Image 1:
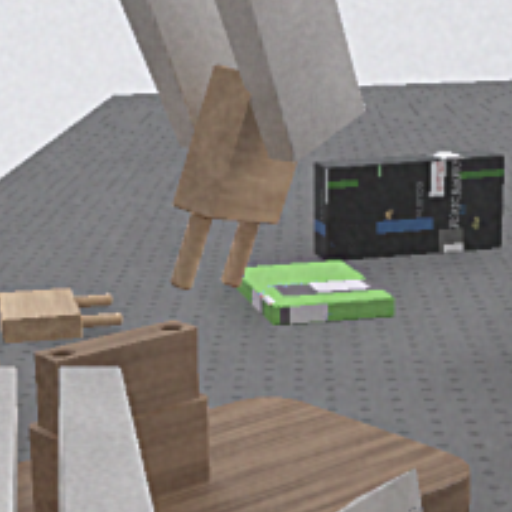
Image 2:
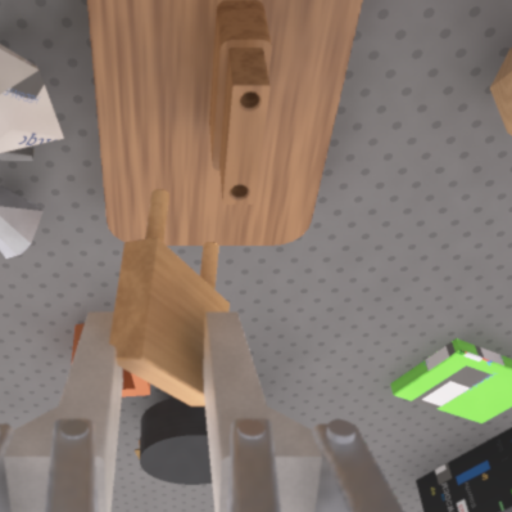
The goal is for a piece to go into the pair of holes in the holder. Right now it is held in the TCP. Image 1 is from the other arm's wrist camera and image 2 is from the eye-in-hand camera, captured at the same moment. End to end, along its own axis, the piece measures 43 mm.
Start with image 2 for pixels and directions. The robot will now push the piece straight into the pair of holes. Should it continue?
No. Swing the piece's back end 8.6° right and 17.1° closer to the camera, pivoting on its leading end. Twist it 27.7° clockwise, as seen from its back end. Shift the piece 15.4 mm right and 10.9 mm closer to the camera. Then guide it straight in.
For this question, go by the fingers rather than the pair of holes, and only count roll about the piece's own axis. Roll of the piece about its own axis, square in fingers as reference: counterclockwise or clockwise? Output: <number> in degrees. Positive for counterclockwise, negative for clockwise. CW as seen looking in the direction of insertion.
28.7
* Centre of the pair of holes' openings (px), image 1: [117, 339]
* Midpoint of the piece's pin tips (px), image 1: [206, 286]
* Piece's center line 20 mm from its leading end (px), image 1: [235, 191]
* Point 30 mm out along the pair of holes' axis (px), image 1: [111, 198]
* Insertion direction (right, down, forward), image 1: [0.05, 0.96, 0.26]
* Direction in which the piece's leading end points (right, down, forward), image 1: [-0.27, 0.94, 0.19]
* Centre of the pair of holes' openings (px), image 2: [244, 149]
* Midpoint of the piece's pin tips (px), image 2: [187, 219]
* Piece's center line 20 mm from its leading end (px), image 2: [179, 293]
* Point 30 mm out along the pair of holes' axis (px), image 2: [255, 236]
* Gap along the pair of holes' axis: 11.8 mm
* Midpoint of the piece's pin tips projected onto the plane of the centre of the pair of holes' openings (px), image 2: [186, 188]
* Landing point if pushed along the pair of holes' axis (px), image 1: [207, 341]
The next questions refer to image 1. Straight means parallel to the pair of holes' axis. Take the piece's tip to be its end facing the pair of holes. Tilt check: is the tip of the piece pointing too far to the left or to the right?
left
